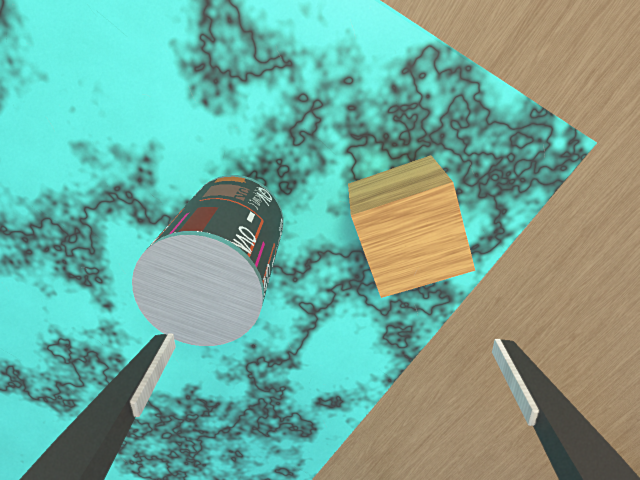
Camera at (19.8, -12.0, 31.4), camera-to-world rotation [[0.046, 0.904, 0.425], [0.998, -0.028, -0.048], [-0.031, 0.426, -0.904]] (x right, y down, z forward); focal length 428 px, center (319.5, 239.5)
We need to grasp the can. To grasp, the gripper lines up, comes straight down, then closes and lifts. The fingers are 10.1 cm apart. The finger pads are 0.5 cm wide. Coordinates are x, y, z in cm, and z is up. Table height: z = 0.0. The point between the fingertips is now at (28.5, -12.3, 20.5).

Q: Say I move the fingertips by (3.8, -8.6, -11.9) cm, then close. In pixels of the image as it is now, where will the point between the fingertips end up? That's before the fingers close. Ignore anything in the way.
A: (195, 270)

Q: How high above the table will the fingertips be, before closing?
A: 8.5 cm

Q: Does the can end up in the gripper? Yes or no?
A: Yes
